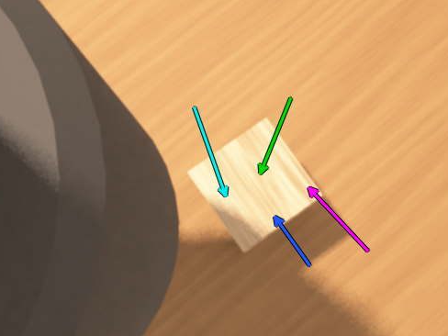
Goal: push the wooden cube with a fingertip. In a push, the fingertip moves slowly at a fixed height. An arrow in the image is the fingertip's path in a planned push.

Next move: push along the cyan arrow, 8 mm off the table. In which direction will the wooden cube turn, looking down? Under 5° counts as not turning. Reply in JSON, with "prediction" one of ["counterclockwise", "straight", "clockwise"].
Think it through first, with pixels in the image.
The push goes from (194, 107) to (225, 195).
In the image, it goes mostly down.
The center of mass is at (254, 190).
The push's line passes left of the center of mass.
Pushing down, left of the center of mass, turns it counterclockwise.
Answer: {"prediction": "counterclockwise"}
